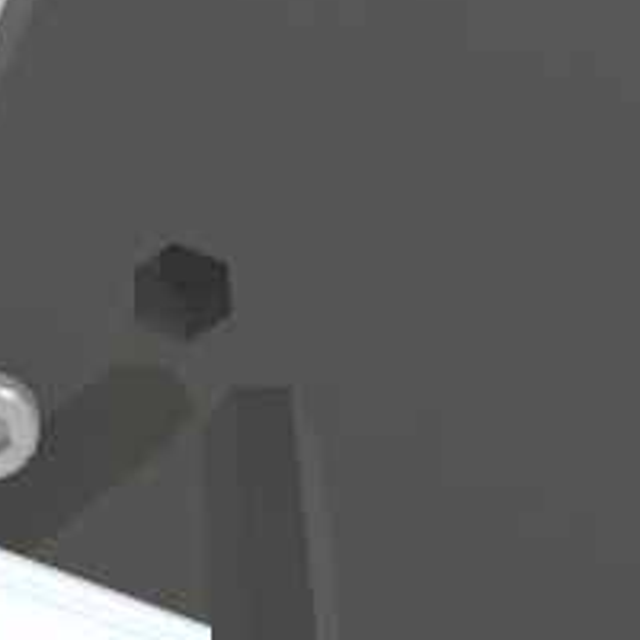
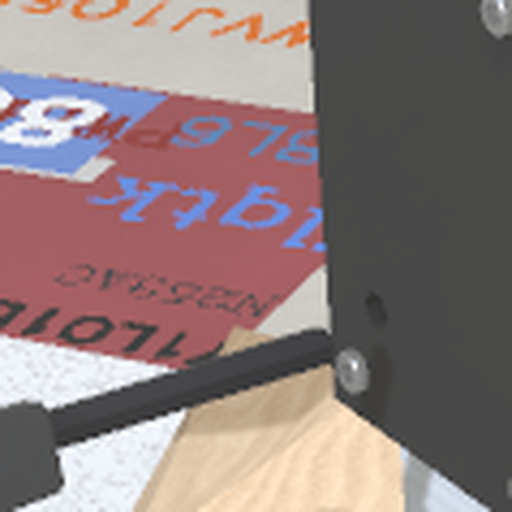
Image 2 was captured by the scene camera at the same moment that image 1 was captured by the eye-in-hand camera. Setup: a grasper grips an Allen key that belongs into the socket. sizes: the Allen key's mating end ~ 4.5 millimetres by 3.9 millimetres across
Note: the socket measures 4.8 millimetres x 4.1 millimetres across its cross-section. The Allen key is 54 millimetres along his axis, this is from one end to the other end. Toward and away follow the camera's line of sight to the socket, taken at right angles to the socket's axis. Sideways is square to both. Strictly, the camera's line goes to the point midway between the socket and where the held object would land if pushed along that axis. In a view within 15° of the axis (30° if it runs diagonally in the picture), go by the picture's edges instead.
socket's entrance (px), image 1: (180, 293)
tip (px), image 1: (259, 427)
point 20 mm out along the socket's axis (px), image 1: (189, 563)
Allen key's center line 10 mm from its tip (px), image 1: (270, 571)
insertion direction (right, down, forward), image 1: [-0.03, -0.34, 0.94]
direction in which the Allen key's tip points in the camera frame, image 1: [-0.03, -0.34, 0.94]
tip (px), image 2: (325, 344)
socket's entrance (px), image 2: (376, 312)
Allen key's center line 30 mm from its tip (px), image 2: (76, 422)
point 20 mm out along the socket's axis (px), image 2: (216, 362)
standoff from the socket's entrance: 8.4 mm
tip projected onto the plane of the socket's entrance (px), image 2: (392, 323)
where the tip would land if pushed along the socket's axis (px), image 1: (250, 322)
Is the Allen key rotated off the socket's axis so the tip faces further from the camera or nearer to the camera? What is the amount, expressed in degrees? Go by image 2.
0°
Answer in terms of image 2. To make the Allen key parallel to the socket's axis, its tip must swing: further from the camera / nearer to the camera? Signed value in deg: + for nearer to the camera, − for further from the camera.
0
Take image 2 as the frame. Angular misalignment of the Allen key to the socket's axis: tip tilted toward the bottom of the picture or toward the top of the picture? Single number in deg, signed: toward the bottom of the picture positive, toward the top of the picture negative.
0
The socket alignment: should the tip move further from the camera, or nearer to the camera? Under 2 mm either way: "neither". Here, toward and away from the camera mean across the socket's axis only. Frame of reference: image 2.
further
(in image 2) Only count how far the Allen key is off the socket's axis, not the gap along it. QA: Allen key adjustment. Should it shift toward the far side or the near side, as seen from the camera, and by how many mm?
Far side, 2.8 mm
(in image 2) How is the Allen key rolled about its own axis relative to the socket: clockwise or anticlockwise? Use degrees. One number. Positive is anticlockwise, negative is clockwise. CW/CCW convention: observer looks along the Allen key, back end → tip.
21
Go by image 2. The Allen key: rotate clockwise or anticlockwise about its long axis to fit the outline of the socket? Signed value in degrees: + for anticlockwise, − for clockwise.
-21
